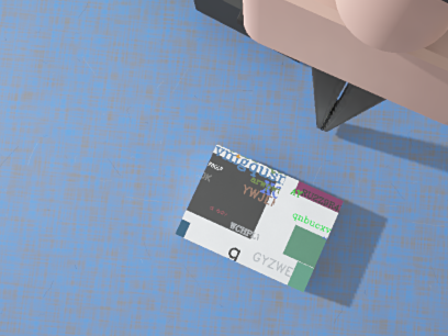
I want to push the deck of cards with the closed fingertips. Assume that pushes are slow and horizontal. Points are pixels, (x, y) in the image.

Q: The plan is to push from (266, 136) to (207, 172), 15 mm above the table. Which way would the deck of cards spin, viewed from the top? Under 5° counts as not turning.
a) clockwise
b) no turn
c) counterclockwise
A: c
